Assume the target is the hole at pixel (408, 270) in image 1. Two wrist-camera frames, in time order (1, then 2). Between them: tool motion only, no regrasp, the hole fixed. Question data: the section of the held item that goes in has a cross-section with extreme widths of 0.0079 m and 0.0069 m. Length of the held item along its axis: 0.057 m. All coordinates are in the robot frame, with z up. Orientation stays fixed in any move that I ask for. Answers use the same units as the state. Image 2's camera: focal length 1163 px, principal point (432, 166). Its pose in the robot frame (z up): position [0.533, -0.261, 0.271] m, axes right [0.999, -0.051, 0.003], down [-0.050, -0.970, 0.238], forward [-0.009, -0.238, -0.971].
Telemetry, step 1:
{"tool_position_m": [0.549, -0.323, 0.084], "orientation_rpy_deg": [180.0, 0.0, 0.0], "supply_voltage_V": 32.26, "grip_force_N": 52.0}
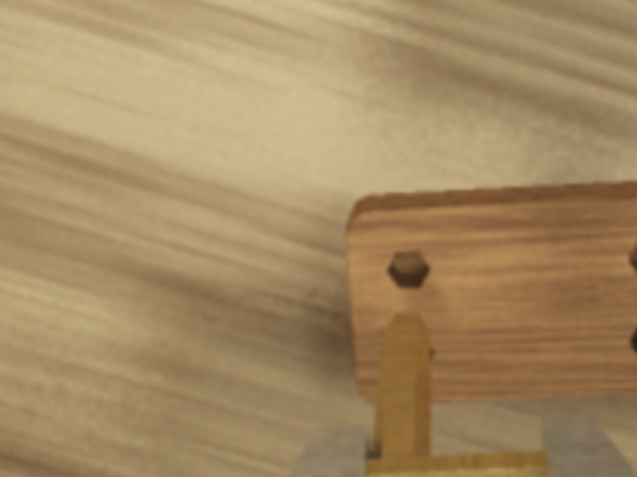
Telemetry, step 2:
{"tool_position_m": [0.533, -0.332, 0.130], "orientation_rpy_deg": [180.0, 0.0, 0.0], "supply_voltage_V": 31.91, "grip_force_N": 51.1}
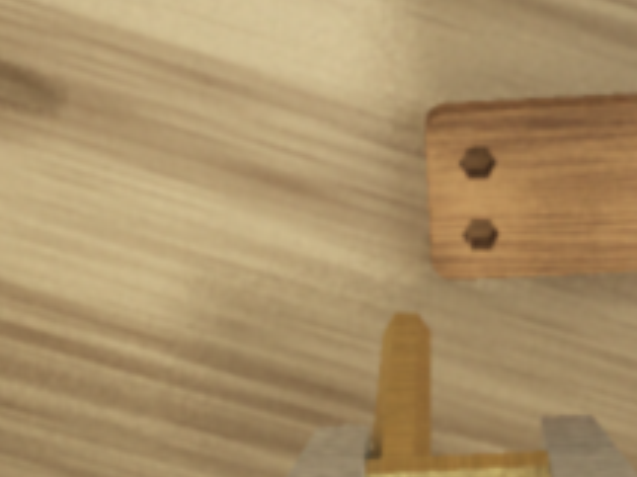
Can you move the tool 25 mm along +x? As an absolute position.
[0.558, -0.332, 0.130]
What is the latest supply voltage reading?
31.91 V
